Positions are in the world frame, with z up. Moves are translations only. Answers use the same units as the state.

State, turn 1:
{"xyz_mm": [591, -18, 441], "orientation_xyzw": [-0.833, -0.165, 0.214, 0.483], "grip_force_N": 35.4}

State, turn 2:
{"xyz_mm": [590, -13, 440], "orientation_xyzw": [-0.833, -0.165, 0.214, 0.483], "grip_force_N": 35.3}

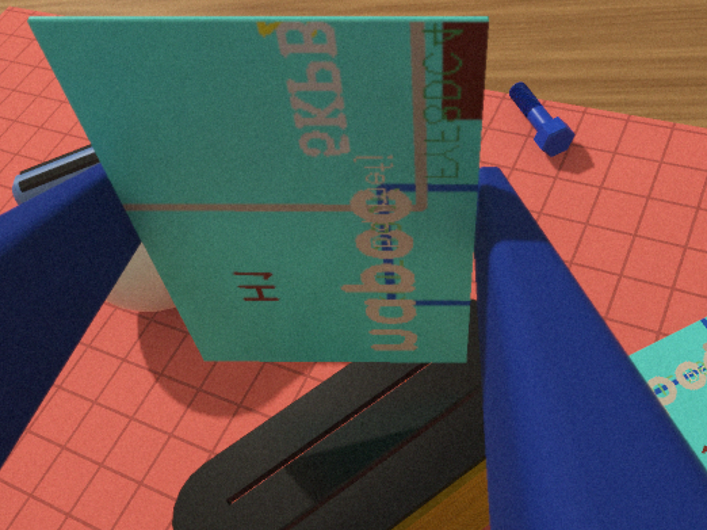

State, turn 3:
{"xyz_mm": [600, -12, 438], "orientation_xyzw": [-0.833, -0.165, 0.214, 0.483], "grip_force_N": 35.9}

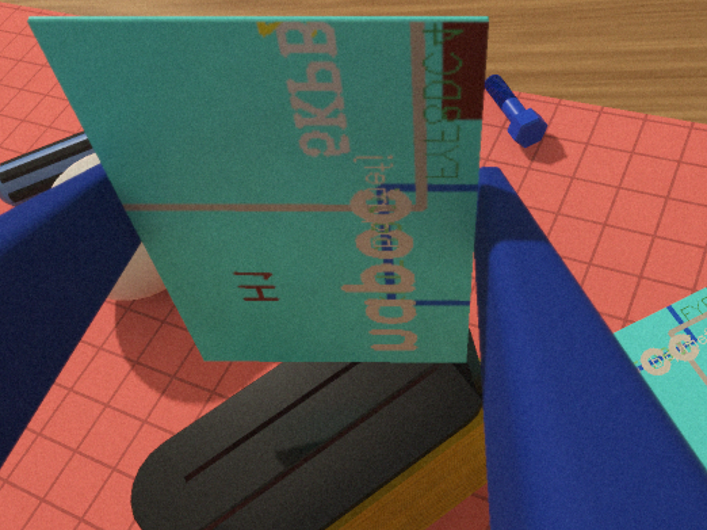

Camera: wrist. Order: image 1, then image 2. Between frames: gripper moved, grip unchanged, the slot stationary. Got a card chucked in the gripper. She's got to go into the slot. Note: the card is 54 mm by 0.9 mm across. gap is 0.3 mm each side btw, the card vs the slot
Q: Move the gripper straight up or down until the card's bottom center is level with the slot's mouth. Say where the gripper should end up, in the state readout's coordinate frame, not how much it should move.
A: [600, -12, 427]
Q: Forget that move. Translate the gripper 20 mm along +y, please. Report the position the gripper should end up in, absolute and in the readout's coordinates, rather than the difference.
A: [600, 8, 438]
